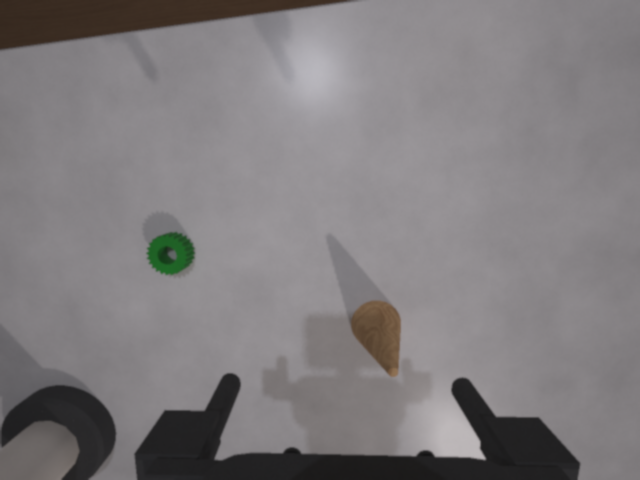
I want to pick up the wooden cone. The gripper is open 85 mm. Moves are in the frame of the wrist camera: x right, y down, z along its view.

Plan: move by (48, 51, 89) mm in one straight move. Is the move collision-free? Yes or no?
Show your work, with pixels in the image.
Path of the gripper's tip: (345, 383) to (405, 401)
Height above the table: 139 mm to 60 mm
Nothing is in the way.
Answer: Yes
